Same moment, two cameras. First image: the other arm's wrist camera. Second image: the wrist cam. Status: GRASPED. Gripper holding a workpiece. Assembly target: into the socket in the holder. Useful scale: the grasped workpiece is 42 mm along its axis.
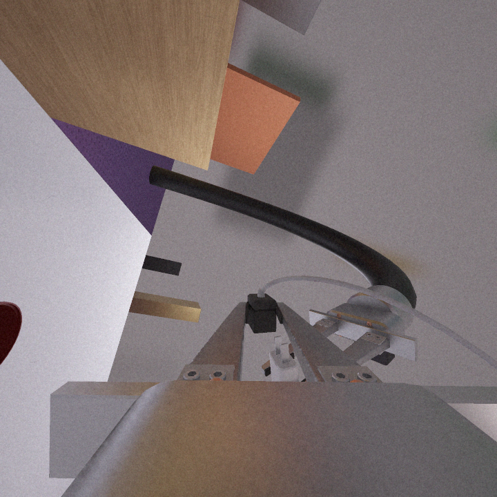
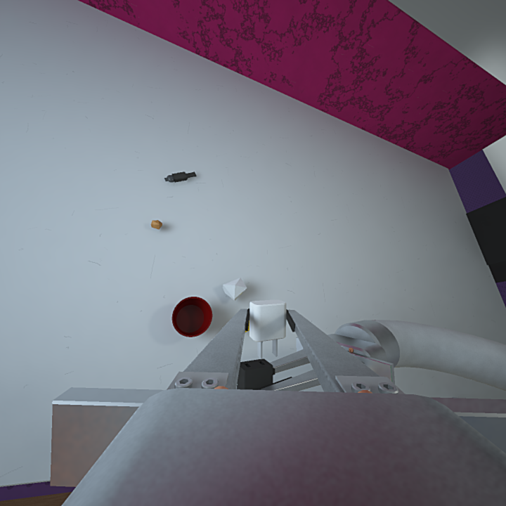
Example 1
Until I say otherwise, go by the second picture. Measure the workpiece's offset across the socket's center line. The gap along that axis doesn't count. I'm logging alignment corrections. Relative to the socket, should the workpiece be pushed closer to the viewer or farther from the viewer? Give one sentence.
It should be pushed farther from the viewer.
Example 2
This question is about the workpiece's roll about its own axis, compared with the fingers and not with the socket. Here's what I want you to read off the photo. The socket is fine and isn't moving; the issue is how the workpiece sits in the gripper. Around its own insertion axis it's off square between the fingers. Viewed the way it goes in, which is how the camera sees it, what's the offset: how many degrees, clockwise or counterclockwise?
22 degrees counterclockwise
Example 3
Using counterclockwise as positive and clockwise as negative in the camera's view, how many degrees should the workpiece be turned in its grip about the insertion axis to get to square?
-22°
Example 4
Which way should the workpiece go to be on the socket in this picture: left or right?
left
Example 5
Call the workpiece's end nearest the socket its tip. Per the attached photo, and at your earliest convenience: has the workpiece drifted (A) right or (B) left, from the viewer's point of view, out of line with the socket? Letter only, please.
A
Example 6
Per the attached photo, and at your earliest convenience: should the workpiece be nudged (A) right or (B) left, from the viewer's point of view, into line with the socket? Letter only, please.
B
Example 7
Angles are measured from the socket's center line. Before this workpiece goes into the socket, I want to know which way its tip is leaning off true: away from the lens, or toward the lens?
Away from the lens
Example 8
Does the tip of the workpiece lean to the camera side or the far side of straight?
It leans to the far side, by 7°.
